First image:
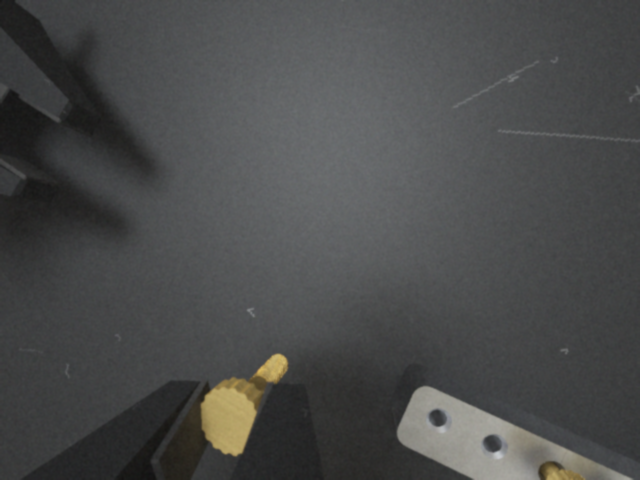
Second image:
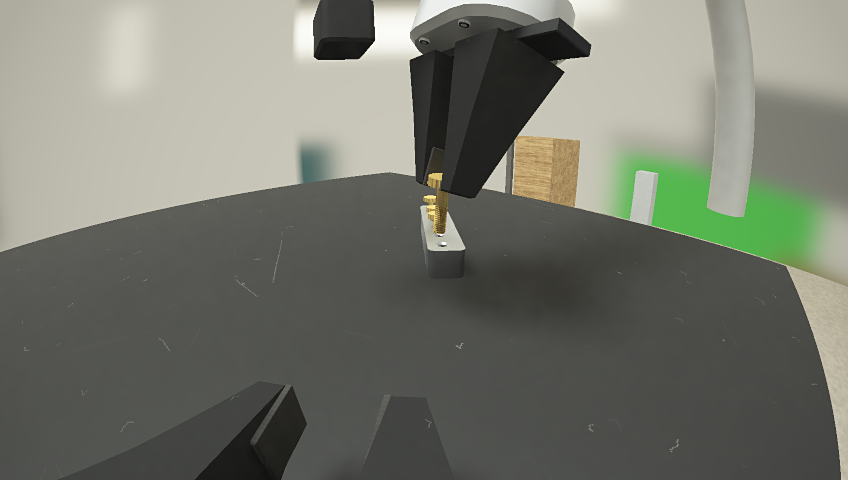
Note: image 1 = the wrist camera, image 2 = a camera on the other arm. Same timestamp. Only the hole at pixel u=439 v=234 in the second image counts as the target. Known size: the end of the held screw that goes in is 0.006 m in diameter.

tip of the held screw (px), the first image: [279, 363]
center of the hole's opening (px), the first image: [494, 446]
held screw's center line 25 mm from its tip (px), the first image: [233, 415]
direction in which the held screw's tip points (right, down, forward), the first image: [0.25, -0.03, 0.97]
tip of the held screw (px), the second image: [439, 231]
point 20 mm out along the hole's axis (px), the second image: [439, 208]
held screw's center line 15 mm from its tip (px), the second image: [441, 201]
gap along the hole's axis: 28.1 mm
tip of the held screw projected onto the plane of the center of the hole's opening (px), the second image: [438, 285]
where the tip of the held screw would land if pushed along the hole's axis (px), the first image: [298, 331]

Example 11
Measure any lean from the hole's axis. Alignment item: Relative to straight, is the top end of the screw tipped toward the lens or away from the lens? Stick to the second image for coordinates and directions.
The top end is tipped 6° toward the lens.

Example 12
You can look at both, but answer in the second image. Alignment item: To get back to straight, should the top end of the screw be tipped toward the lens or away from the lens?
The top end should be tipped 6° away from the lens.

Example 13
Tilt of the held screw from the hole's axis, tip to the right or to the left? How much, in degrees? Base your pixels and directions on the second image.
left, 4 degrees

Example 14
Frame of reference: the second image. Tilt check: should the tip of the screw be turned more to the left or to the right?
right

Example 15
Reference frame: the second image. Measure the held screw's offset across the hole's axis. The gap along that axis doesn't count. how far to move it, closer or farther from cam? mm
farther, 82.6 mm

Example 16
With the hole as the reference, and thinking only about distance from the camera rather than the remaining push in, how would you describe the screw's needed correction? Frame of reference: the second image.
Further from the camera
